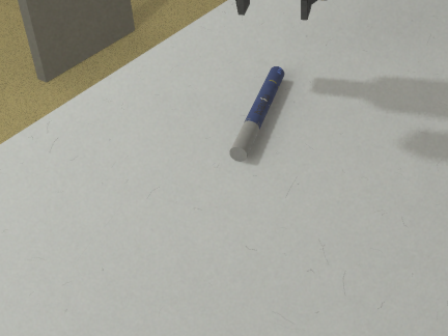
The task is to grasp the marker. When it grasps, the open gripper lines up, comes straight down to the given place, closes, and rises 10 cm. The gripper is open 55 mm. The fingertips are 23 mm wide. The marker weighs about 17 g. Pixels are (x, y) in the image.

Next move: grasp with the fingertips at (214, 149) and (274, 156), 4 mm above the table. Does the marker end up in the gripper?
Yes
